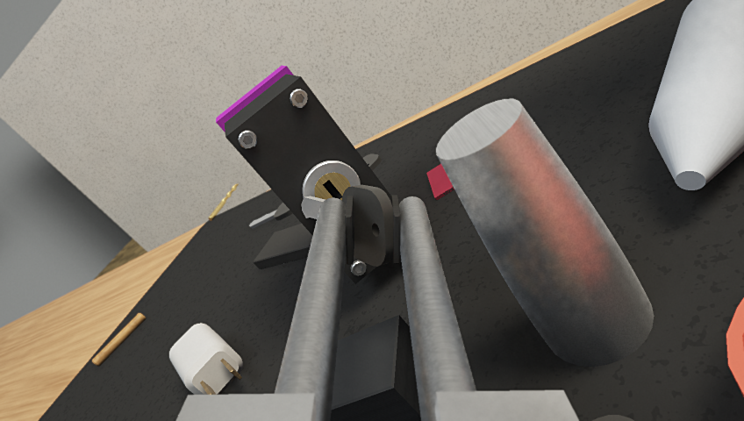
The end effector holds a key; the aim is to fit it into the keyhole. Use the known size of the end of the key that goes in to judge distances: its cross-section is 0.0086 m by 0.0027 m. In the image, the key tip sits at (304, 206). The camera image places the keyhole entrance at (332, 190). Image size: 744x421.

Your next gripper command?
Swing the key's rear end 17.0° left and 6.4° down in the image, pivoting on its leading end. Roll it 34.7° counterclockwise, as seen from its rear end. Shift the key 11 mm right and 5 mm up in the image. Then guide it straight in.
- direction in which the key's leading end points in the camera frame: [-0.55, -0.13, 0.82]
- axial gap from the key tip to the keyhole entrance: 1 mm
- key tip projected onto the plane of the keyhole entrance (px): (304, 206)
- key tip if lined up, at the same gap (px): (333, 191)
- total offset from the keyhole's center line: 12 mm
